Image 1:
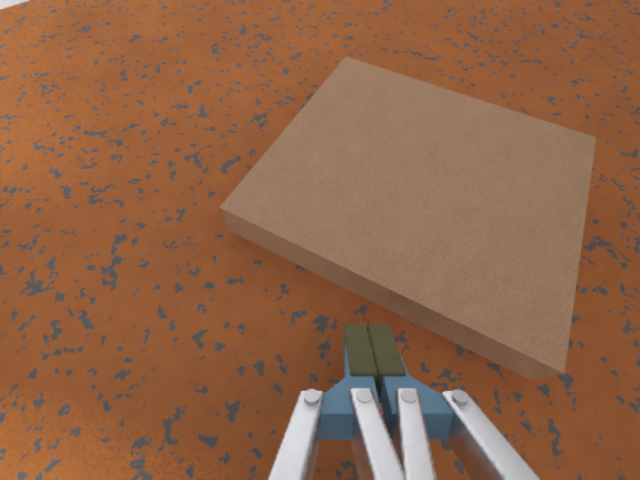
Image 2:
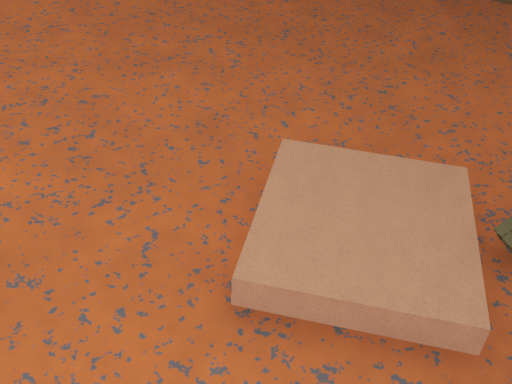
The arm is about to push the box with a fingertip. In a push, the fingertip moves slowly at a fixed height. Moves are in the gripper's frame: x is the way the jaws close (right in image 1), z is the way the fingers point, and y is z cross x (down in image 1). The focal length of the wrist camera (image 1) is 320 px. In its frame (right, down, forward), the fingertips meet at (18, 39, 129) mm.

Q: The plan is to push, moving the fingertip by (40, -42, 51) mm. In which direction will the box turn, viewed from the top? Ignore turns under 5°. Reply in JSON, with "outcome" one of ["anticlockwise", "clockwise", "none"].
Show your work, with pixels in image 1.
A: The push goes from (365, 337) to (435, 205).
In image 1, it goes mostly up.
The center of mass is at (417, 182).
The push's line passes right of the center of mass.
Pushing up, right of the center of mass, turns it counterclockwise.
Answer: {"outcome": "anticlockwise"}

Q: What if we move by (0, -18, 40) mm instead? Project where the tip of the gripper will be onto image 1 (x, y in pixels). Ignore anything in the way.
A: (356, 255)

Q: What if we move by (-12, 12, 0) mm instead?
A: (334, 361)

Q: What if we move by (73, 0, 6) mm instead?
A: (534, 329)
